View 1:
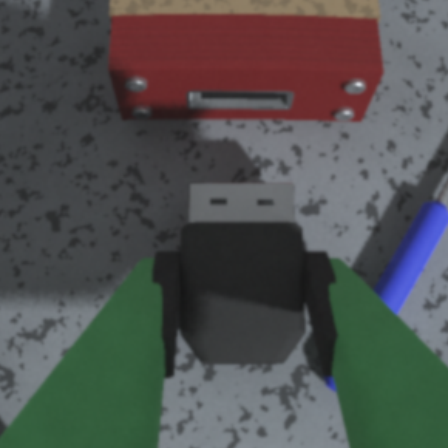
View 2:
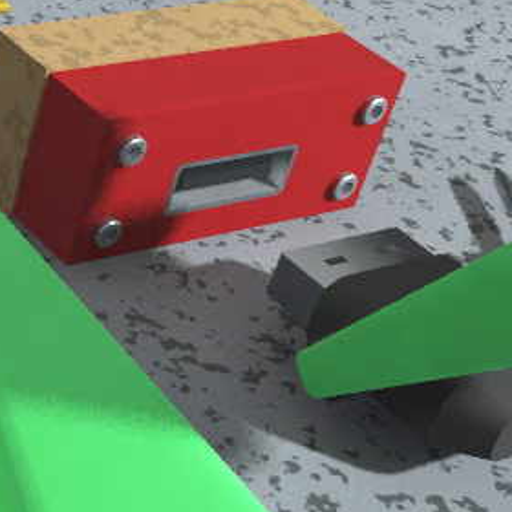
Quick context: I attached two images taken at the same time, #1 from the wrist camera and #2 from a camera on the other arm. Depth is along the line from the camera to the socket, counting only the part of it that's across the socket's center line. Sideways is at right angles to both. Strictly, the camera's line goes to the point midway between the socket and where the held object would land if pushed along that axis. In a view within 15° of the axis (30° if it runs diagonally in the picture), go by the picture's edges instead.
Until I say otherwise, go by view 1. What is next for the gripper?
It's lined up and straight, so slide it straight in.
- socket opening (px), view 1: (239, 100)
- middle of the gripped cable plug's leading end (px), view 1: (241, 188)
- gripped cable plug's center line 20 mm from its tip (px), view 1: (242, 277)
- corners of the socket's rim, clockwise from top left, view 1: (189, 92), (290, 93), (287, 107), (190, 107)
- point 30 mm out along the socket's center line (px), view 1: (241, 223)
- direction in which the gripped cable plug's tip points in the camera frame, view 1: [0.00, -0.97, 0.23]
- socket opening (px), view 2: (231, 179)
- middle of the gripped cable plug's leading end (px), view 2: (331, 259)
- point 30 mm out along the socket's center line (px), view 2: (371, 291)
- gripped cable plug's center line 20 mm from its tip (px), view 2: (435, 342)
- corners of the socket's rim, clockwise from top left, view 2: (180, 168), (294, 148), (279, 189), (167, 211)
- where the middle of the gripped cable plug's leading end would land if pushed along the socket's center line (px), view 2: (231, 179)
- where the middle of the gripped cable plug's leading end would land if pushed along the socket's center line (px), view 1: (239, 99)
